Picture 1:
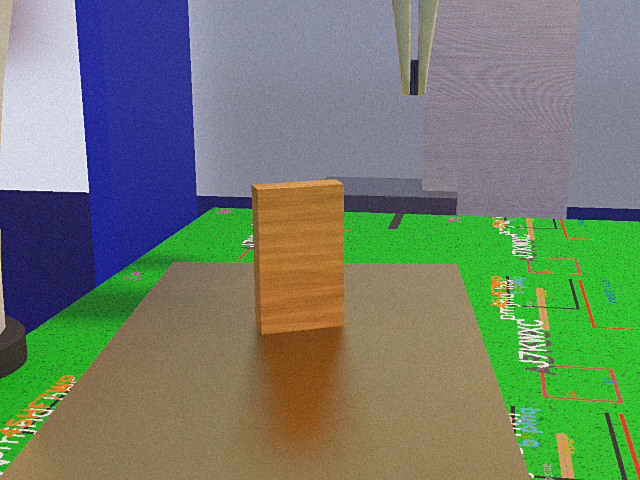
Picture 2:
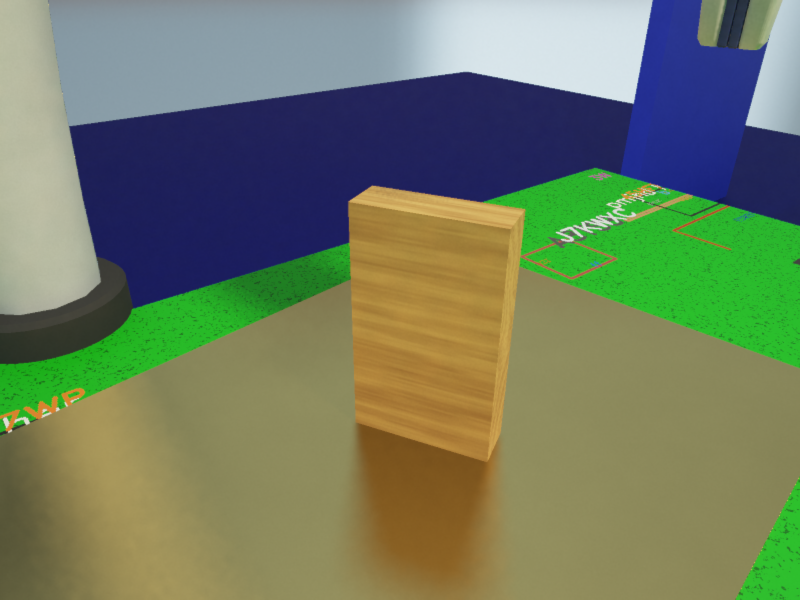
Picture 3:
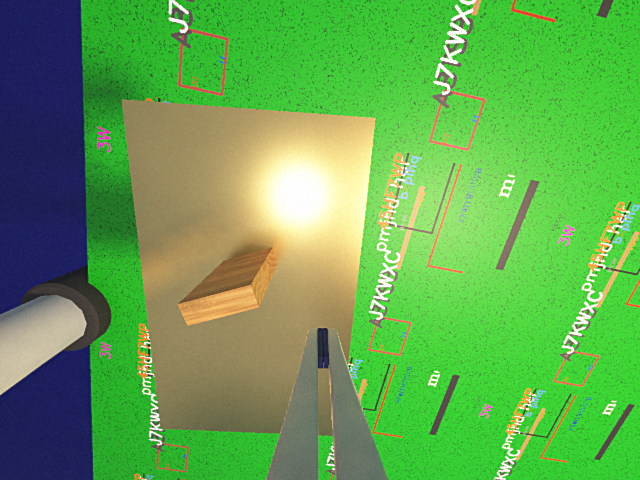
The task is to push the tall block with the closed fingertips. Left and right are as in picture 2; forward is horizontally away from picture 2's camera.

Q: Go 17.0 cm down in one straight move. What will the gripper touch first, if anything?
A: The table
